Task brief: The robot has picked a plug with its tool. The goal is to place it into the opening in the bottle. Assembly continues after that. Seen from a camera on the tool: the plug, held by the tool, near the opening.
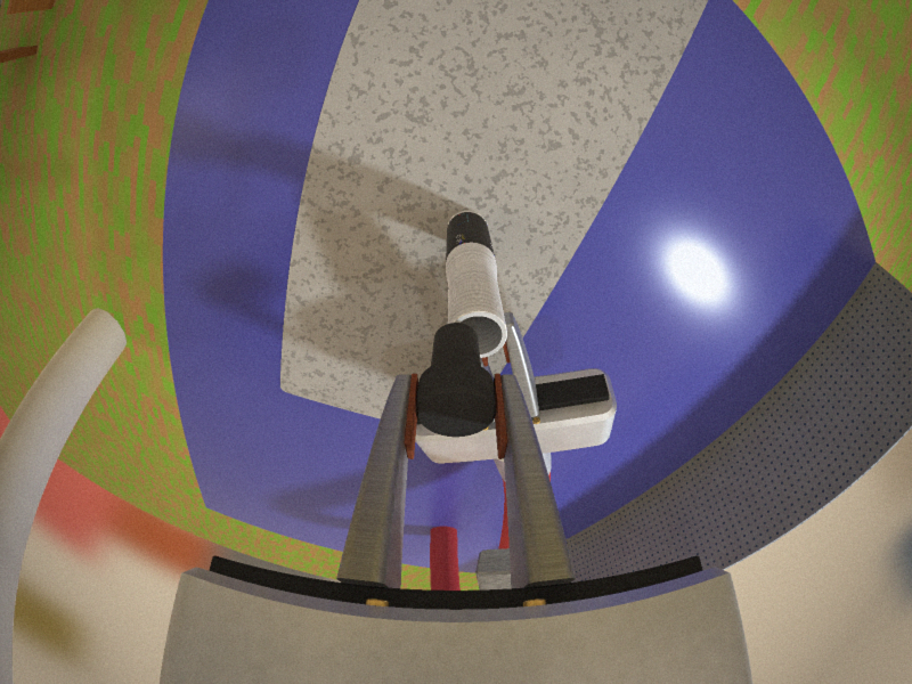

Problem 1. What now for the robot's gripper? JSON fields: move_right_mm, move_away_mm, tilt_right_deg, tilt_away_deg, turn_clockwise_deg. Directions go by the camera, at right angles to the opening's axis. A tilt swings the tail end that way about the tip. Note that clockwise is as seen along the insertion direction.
{"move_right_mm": 9.2, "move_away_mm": -0.9, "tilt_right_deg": 1, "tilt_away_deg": -2, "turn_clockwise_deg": 0}
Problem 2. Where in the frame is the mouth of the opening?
(477, 336)
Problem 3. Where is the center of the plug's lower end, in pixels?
(455, 339)
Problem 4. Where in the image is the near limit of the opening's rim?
(477, 316)
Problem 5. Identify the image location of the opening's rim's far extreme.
(478, 354)
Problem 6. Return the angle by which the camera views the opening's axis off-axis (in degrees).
38
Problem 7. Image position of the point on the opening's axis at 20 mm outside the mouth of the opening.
(480, 369)
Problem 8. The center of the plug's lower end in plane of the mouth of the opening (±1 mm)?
yes
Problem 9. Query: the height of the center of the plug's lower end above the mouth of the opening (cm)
0.05
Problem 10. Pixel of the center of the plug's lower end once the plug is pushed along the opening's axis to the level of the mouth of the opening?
(455, 339)
